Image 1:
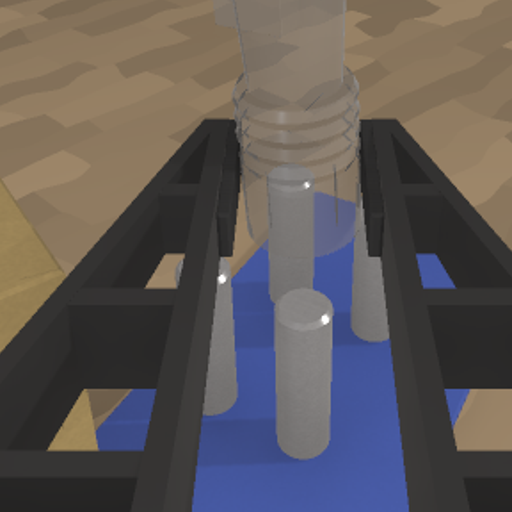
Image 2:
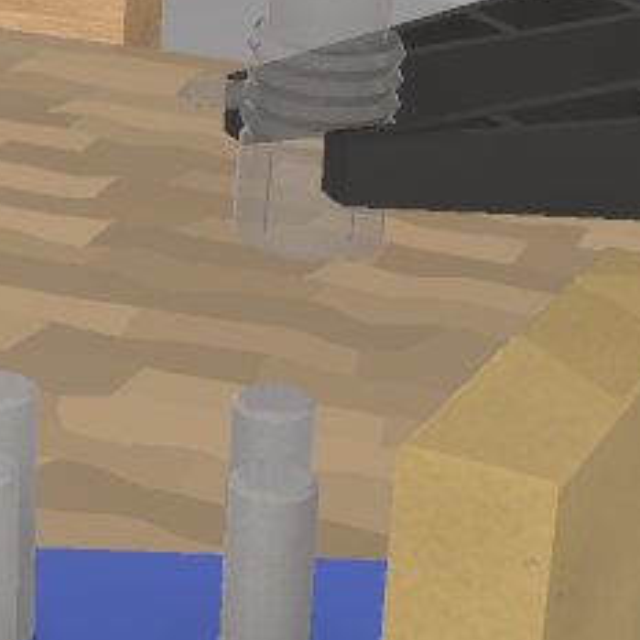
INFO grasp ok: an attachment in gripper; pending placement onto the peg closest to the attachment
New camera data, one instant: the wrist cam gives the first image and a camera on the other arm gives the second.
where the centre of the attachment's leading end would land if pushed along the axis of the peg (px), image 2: (297, 393)
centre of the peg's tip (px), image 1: (303, 305)
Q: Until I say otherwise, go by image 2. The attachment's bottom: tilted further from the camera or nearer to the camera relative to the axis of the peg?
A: further
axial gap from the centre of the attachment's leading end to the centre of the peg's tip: 22.0 mm
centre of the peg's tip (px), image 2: (274, 397)
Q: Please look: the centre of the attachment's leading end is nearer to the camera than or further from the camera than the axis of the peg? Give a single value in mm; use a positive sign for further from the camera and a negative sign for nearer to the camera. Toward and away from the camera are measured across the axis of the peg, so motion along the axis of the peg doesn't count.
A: 1.8
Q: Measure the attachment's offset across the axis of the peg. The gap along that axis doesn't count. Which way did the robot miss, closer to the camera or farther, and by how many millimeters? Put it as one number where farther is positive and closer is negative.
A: +1.8 mm
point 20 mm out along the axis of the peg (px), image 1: (303, 218)
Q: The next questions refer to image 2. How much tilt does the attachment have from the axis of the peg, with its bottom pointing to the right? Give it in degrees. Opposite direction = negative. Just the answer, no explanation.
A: -2
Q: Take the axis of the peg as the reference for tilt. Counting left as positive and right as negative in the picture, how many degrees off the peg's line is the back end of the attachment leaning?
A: -2°
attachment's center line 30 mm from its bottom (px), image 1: (293, 60)
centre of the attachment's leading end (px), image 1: (304, 221)
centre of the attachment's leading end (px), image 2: (307, 233)
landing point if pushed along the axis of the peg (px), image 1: (304, 319)
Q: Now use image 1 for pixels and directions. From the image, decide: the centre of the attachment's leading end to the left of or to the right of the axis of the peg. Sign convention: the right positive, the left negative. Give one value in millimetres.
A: 0.1
